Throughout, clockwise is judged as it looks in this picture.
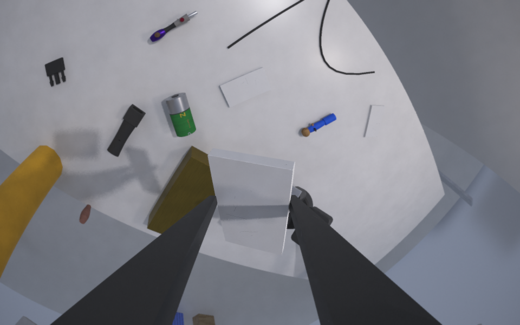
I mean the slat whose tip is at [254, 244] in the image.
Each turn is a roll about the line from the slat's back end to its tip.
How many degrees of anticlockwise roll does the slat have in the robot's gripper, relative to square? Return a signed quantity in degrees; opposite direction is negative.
-17
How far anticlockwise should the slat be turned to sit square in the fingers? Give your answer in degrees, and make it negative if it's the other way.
17
